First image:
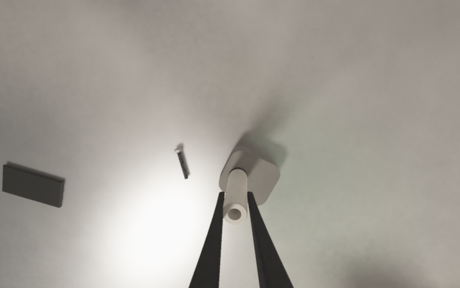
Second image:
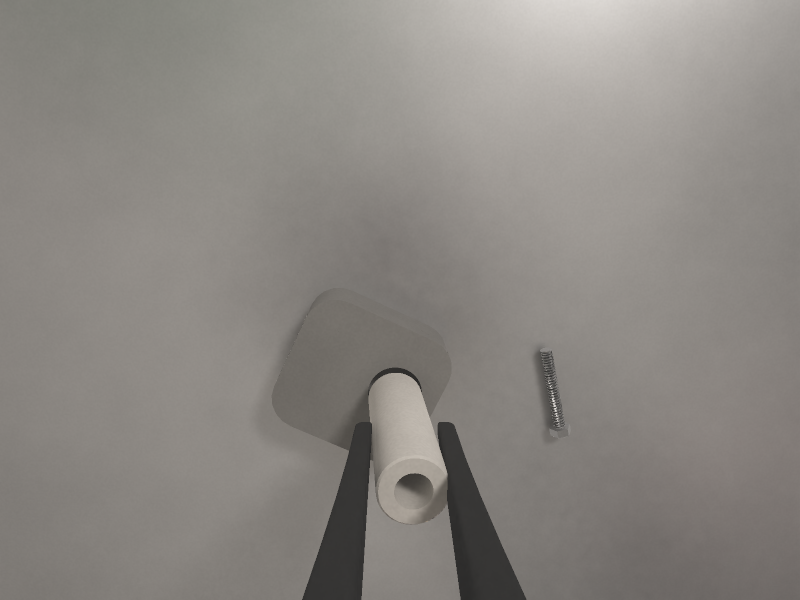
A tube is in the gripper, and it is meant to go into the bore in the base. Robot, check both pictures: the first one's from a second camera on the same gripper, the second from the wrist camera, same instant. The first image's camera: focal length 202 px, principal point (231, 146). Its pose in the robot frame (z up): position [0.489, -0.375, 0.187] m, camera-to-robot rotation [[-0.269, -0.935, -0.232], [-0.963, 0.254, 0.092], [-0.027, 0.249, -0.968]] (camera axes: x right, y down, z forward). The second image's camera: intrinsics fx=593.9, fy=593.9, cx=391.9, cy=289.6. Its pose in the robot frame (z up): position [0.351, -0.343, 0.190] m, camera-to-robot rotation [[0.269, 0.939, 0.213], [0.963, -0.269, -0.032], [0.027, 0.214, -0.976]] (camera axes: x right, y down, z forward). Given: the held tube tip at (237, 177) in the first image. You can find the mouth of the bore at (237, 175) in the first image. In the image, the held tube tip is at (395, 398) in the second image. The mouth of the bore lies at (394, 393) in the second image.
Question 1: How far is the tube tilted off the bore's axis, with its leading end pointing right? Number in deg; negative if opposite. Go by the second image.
-2.5

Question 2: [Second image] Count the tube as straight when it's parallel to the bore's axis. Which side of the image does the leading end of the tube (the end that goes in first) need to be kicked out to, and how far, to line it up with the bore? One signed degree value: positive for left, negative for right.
-2.5°

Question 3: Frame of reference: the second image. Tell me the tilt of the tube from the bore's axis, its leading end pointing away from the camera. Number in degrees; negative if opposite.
1.3
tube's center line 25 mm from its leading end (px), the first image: (236, 191)
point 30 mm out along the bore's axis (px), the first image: (237, 191)
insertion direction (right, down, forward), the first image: [0.03, -0.25, 0.97]
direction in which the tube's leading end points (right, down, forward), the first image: [0.07, -0.27, 0.96]
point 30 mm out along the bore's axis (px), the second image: (398, 437)
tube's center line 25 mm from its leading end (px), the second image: (402, 433)
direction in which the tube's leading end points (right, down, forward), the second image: [-0.07, -0.19, 0.98]
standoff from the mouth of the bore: 4 mm
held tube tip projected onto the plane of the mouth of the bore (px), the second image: (394, 393)
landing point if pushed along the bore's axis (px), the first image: (237, 175)

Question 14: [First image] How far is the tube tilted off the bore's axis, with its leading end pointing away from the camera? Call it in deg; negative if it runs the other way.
-1.5

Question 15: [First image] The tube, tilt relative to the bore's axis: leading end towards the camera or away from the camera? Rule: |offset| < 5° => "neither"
neither

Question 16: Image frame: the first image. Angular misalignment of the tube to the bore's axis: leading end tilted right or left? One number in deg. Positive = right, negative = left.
2.4

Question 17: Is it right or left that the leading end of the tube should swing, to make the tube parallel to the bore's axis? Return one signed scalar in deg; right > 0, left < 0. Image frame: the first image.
-2.4
